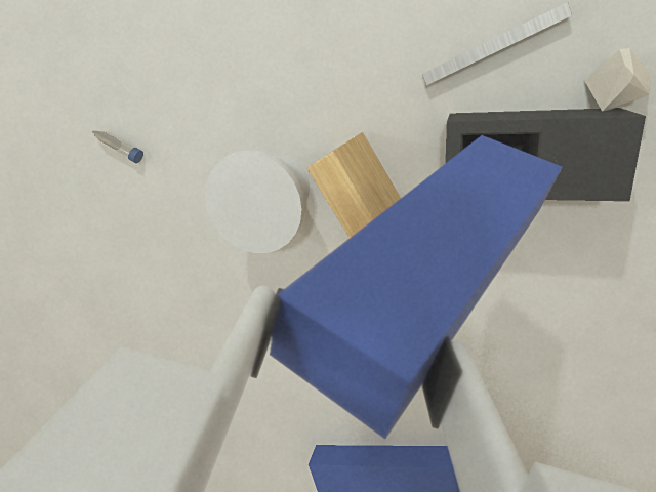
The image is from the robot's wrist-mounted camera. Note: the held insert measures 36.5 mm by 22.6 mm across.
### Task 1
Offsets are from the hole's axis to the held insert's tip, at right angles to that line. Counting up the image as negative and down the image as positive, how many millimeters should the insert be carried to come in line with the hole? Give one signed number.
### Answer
+0.9 mm
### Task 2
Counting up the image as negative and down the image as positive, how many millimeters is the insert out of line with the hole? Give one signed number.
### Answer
-0.9 mm
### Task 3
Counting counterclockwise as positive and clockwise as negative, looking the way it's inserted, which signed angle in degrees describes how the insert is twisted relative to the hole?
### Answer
-18°
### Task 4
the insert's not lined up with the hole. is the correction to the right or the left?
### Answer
to the left
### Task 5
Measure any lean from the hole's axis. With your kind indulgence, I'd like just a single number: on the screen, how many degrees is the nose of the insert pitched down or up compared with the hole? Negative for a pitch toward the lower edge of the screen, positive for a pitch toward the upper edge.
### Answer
+8°
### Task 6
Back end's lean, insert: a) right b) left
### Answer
b
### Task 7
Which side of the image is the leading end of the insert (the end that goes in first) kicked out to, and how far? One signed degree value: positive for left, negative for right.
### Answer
-19°
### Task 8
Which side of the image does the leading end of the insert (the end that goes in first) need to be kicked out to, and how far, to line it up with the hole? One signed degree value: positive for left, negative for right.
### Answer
19°
